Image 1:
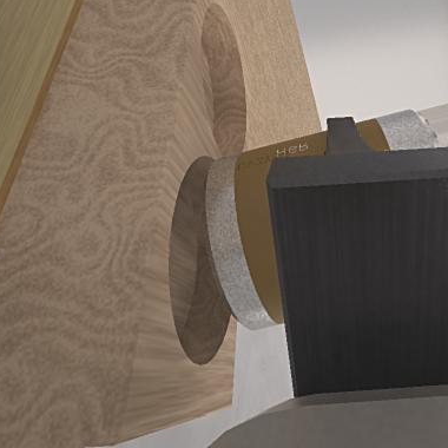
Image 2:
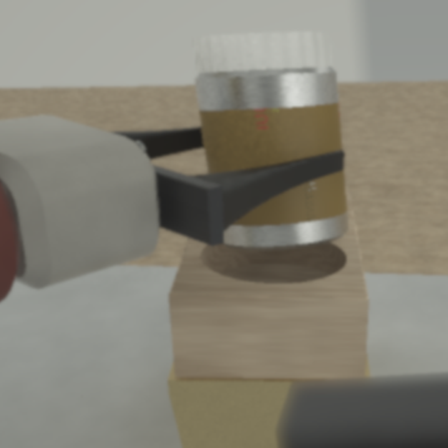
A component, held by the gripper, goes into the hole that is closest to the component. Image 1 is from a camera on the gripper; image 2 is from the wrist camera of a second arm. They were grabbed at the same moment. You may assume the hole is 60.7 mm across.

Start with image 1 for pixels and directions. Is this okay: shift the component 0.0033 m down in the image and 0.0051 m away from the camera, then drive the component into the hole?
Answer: Not yet. That move goes the wrong way. Tilt the component's back end 10.6 deg down in the image and 3.4 deg away from the camera, pivoting on its leading end. Shift the component 0.0033 m down in the image and 0.0051 m towards the camera. Then slide it straight in.
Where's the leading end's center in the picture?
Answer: [236, 241]
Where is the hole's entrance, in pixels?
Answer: [211, 254]
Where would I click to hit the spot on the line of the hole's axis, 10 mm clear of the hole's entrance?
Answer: [244, 252]
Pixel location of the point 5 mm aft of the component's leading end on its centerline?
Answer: [251, 238]
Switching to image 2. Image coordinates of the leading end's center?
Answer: [284, 237]
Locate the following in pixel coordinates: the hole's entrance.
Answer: [274, 255]
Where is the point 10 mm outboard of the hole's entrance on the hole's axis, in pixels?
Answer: [274, 232]
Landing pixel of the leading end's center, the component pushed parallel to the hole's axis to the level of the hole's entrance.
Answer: [284, 252]
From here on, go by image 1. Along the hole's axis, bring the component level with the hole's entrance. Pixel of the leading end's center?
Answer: [216, 243]
